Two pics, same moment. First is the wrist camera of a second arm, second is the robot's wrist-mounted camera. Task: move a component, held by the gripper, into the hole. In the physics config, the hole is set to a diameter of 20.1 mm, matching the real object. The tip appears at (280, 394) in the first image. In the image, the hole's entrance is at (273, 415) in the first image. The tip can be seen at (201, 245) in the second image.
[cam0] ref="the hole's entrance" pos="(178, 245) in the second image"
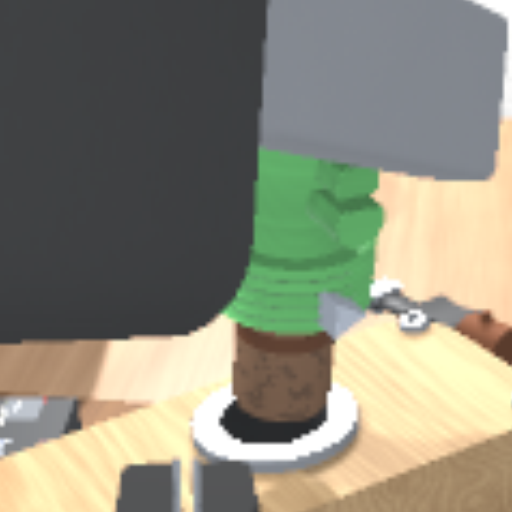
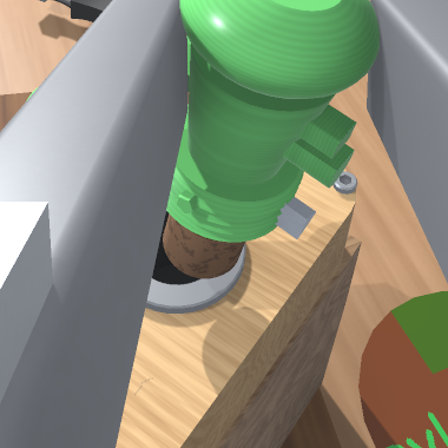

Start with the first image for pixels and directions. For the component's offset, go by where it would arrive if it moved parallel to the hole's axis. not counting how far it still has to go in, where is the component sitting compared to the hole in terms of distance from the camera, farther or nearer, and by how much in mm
nearer, 8 mm
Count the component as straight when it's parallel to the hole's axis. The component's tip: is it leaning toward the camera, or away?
away
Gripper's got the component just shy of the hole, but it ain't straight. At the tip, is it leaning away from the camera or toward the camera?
Away
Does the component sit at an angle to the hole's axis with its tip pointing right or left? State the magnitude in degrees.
left, 8°
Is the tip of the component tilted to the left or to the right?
The tip is tilted to the left.
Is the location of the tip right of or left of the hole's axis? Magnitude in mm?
right, 2 mm
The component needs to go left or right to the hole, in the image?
Left
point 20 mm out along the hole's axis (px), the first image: (262, 321)
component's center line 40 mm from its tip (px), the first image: (294, 195)
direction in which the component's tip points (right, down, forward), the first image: [-0.02, 0.79, 0.61]
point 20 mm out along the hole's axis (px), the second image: (178, 191)
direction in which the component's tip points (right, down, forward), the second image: [-0.23, 0.75, 0.62]
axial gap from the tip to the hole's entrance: 9 mm
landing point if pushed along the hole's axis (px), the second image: (200, 268)
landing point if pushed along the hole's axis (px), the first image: (285, 436)
